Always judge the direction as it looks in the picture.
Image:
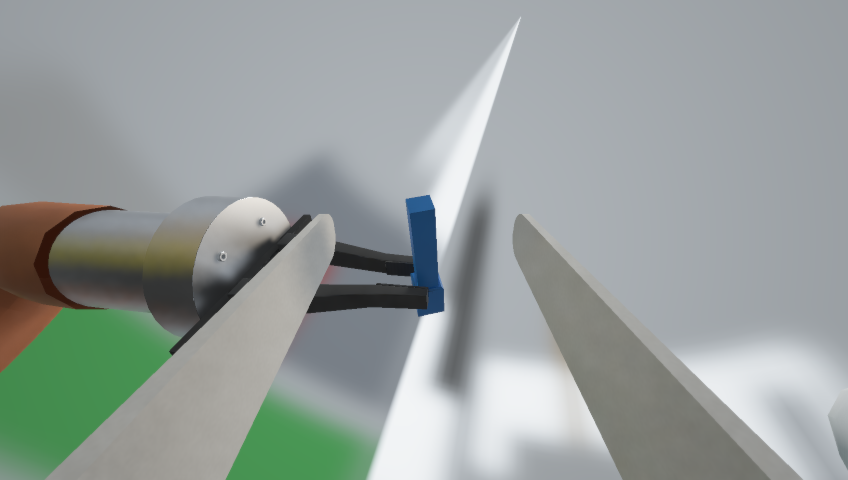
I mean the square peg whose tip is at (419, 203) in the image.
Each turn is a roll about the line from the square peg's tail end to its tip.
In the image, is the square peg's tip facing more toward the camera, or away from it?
Toward

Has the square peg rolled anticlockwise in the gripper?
Yes
